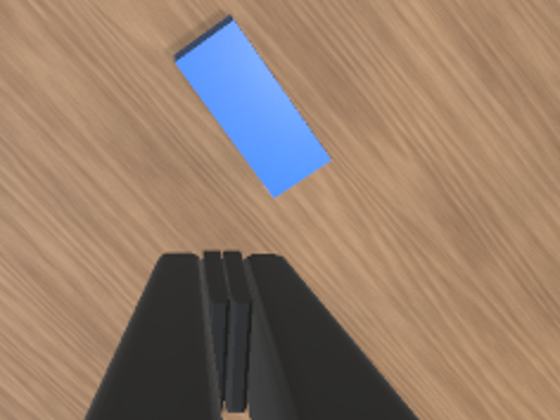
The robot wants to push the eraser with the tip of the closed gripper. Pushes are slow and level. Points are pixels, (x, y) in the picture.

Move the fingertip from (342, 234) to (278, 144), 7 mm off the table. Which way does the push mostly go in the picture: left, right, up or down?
up

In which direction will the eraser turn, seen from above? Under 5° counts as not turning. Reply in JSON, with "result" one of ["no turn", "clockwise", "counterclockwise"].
{"result": "no turn"}
